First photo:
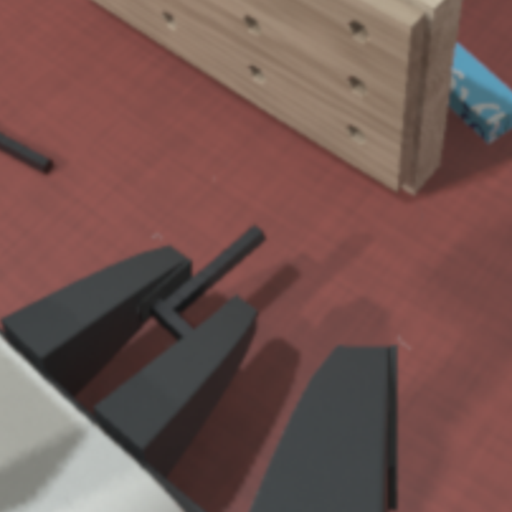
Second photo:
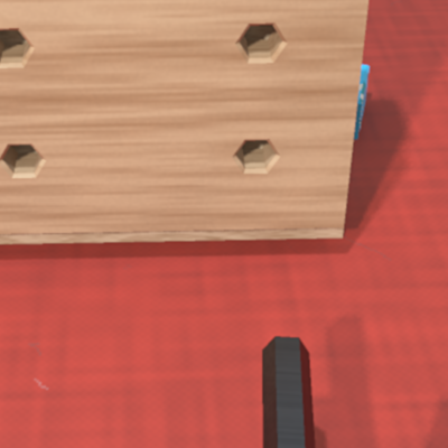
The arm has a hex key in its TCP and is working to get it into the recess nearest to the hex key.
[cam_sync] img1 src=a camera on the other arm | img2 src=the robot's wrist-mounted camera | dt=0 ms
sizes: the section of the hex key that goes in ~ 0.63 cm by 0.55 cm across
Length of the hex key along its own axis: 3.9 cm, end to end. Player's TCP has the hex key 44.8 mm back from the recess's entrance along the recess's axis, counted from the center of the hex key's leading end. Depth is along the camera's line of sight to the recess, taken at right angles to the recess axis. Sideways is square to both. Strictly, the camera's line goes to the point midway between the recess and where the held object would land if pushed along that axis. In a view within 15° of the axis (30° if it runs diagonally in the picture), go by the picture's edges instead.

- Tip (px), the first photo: [260, 232]
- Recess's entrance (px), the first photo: [355, 134]
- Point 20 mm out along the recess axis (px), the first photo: [314, 176]
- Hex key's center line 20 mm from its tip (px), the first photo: [208, 276]
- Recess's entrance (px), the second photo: [256, 156]
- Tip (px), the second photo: [285, 349]
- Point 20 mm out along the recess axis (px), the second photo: [267, 231]
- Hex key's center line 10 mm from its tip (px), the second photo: [287, 407]
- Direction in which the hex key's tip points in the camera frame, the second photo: [0.08, -0.55, 0.83]
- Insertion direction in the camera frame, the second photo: [-0.01, -0.56, 0.83]
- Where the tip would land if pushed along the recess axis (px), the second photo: [256, 155]
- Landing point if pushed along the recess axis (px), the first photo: [355, 134]
